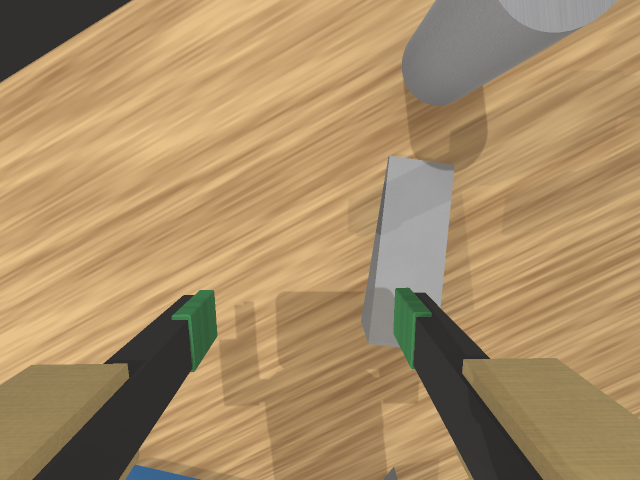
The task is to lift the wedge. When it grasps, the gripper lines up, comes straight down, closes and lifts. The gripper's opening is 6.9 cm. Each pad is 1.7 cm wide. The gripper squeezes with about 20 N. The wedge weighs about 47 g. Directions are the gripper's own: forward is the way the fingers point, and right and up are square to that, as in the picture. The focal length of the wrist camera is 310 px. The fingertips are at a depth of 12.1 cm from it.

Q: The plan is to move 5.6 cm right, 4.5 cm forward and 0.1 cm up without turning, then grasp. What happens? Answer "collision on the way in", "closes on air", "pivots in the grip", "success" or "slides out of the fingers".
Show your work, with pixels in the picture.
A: Open fingertips: [348, 275] and [477, 274]
Their height above the table: 1.6 cm
Way in: clear.
The fingers overlap it by 0.4 cm from their tips.
Width at the pads: 3.7 cm
Once gripped, the pads press on it about 15° from head-on.
Weight: about 47 g
Center of mass: [404, 272], 0.1 cm horizontally from the middle of where it's gripped
The pads can hold that.
Answer: success
